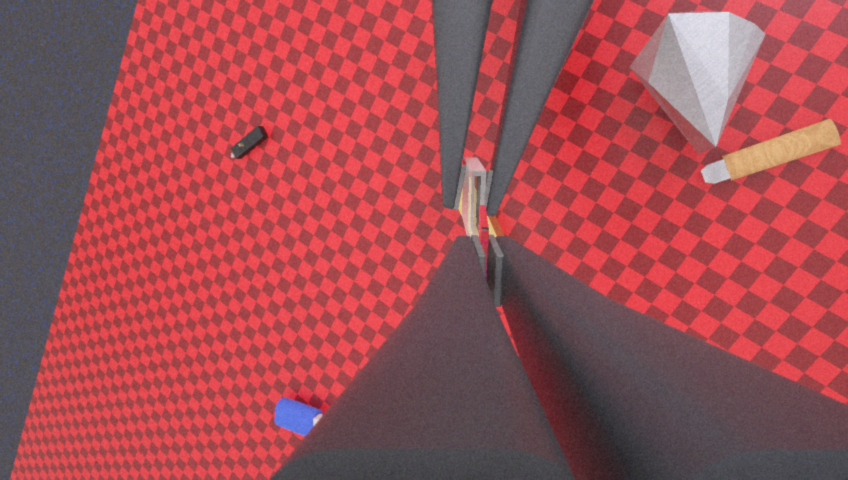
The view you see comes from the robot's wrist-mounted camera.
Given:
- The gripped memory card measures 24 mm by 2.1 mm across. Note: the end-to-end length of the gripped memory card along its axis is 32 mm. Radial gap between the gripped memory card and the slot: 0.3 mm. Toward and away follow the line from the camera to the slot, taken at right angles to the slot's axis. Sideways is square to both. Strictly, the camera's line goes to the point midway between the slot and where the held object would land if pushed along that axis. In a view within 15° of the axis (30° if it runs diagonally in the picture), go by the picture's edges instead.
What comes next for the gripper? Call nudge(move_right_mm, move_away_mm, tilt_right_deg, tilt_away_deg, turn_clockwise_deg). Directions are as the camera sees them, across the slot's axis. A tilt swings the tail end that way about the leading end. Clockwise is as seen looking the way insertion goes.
nudge(2.7, -4.2, 4, 2, 0)
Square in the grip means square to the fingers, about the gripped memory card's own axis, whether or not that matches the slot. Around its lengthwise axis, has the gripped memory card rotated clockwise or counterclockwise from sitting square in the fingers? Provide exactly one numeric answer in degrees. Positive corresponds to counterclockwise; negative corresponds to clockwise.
0.0
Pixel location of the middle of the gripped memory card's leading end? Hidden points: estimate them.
(481, 237)
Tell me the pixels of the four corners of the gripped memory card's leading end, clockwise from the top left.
(479, 204), (485, 205), (482, 269), (477, 268)
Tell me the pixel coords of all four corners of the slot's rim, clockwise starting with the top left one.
(474, 175), (481, 175), (478, 234), (472, 233)
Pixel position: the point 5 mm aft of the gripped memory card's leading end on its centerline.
(481, 241)
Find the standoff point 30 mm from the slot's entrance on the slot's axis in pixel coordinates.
(484, 225)
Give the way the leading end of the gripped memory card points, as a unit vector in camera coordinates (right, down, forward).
[0.09, -0.28, 0.96]
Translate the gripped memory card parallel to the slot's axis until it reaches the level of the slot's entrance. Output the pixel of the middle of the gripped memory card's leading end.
(474, 217)
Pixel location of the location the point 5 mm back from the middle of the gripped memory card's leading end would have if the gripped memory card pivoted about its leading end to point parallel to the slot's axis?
(482, 241)
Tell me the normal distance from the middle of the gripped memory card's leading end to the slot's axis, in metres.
0.0050 m
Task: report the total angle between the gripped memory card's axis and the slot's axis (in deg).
4.2 deg
